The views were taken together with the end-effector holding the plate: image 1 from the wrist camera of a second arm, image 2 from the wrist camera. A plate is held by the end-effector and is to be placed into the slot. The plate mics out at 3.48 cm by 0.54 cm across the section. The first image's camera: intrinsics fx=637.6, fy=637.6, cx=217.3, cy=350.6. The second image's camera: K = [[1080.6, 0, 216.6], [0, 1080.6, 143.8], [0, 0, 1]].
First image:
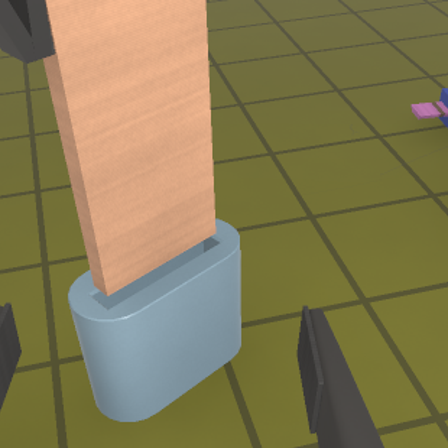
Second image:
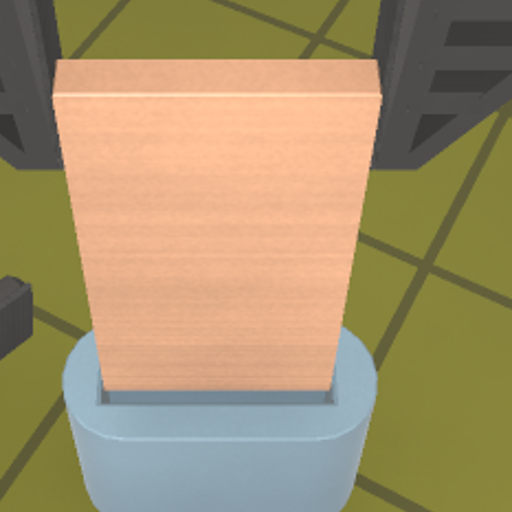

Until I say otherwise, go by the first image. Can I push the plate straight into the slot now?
Yes. It's lined up and straight, so push it straight in.
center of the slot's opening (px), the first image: [158, 266]
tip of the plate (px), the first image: [157, 259]
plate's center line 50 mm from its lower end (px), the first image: [131, 51]
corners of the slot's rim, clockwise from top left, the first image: [91, 293], [202, 230], [220, 240], [108, 307]
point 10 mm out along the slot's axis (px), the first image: [154, 233]
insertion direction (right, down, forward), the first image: [0.03, 0.70, 0.72]
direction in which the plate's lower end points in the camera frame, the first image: [0.03, 0.70, 0.72]
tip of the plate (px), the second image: [217, 374]
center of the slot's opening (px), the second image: [217, 380]
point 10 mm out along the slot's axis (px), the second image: [217, 350]
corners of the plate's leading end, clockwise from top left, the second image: [106, 358], [327, 358], [329, 390], [104, 390]
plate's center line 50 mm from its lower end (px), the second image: [217, 180]
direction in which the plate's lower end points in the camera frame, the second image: [0.00, 0.63, 0.78]
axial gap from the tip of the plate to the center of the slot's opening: 0.23 cm
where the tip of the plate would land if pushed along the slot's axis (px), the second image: [217, 380]
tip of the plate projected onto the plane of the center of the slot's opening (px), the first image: [158, 266]
